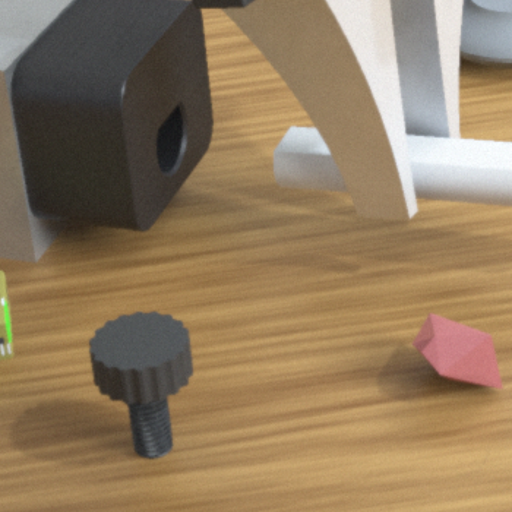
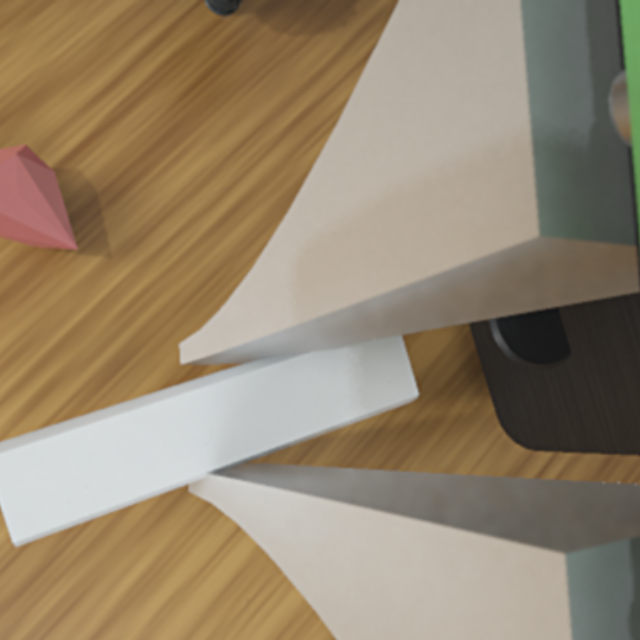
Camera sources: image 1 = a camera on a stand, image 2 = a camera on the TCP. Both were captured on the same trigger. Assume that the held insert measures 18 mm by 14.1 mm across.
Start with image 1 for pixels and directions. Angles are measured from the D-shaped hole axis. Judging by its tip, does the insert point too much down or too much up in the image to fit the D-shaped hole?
down

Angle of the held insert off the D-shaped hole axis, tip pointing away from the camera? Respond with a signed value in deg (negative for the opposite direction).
0

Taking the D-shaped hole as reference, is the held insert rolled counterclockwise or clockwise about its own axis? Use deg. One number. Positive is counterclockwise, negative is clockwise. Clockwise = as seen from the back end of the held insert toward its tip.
-2
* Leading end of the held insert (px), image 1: (284, 154)
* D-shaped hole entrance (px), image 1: (172, 137)
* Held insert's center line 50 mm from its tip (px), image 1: (458, 168)
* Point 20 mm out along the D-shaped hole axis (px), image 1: (238, 144)
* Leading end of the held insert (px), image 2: (392, 361)
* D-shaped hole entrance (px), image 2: (530, 320)
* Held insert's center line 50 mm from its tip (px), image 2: (168, 438)
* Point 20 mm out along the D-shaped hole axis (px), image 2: (453, 345)
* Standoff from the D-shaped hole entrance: 33.9 mm
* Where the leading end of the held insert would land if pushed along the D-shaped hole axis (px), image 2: (525, 318)
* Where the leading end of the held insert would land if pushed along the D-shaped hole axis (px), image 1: (171, 142)

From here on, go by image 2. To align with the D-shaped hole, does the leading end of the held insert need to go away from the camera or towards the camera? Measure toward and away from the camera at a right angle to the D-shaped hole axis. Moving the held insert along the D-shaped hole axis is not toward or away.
Towards

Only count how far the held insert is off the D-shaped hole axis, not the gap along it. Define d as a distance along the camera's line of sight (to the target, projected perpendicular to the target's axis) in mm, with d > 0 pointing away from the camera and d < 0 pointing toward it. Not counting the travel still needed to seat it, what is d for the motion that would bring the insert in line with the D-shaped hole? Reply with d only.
-1.1

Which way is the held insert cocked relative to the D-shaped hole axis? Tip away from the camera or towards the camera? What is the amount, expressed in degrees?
Away, 2 degrees

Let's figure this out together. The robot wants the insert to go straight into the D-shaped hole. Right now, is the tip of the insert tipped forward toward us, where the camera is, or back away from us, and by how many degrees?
Back away from us, 2 degrees.
